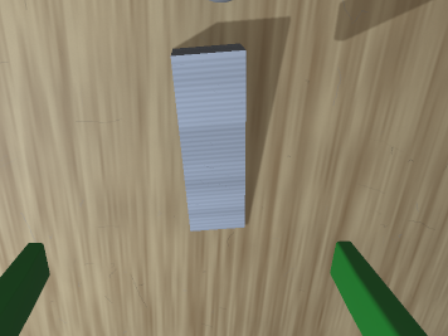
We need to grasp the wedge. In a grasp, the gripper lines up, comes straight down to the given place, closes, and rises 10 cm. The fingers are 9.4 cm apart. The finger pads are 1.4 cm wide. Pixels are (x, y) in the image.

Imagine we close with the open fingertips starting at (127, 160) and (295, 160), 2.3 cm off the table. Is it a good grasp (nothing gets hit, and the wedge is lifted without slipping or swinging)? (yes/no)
no
